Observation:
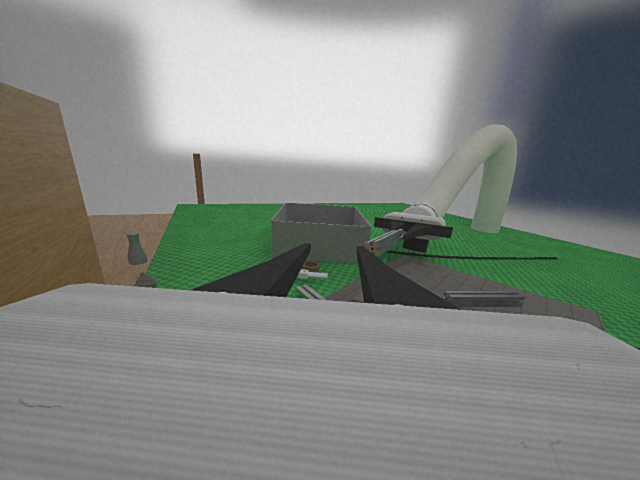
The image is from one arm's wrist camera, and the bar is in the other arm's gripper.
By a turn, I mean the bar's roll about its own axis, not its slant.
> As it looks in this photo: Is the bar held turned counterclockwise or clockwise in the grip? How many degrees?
Counterclockwise, 18 deg
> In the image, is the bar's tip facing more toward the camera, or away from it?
Toward
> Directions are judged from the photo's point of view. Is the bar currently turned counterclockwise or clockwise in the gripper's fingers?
Counterclockwise
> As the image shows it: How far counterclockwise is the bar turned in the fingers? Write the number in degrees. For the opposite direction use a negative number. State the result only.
18
